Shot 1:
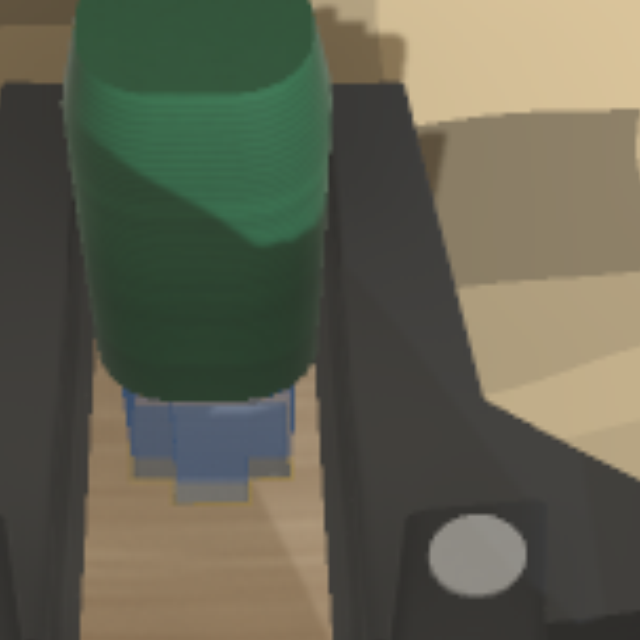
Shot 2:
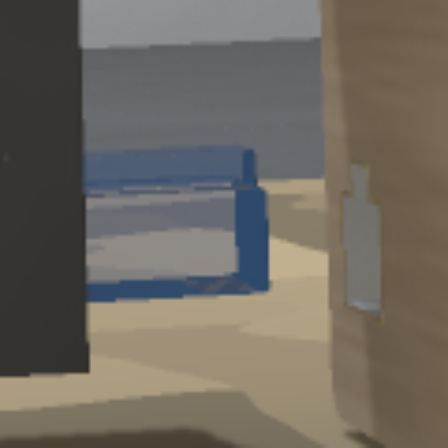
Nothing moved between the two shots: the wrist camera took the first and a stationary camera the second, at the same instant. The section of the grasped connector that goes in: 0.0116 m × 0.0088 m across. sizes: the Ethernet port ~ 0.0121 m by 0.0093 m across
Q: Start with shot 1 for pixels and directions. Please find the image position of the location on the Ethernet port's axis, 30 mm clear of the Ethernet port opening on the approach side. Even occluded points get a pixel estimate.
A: (210, 252)

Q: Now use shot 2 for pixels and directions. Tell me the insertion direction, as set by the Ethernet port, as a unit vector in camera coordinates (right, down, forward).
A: [0.99, -0.05, 0.09]

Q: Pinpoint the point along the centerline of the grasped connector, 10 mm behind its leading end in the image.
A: (97, 240)

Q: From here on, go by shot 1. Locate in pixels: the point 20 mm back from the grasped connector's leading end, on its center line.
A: (205, 296)

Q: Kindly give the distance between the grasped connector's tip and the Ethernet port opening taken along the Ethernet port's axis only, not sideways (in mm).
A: 7.1

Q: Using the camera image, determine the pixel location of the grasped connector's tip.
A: (212, 423)

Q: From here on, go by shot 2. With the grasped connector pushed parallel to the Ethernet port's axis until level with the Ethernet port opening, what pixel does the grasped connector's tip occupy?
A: (361, 227)

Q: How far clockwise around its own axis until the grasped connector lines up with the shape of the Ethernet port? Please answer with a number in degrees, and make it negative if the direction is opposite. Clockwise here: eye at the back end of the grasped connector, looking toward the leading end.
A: -1

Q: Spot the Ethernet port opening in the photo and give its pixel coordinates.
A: (362, 255)

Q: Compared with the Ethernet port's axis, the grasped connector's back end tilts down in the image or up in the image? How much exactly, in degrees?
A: 0°

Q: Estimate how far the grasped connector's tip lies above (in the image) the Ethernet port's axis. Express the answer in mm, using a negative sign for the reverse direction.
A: 1.8

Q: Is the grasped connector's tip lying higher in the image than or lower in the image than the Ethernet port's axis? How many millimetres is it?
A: 1.8 mm higher

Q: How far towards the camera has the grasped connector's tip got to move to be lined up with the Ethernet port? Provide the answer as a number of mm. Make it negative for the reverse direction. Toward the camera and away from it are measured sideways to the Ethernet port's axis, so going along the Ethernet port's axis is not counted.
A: 0.0

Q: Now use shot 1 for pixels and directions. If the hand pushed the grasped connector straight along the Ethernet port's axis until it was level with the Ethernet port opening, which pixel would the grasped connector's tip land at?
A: (211, 461)

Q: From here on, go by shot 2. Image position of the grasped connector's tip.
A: (251, 232)

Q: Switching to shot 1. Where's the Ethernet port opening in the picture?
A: (209, 442)
